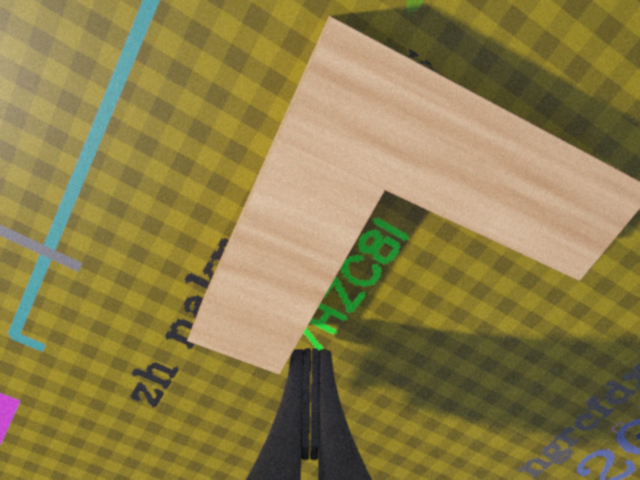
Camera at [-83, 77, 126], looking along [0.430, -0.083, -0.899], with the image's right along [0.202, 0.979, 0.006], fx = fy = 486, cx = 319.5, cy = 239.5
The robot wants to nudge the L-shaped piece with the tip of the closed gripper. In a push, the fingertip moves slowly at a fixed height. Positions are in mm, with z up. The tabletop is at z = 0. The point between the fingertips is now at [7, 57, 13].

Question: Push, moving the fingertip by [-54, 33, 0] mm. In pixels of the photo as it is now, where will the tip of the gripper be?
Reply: [397, 158]

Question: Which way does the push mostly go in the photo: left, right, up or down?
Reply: up

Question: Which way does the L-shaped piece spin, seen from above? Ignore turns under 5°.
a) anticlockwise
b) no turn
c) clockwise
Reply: b
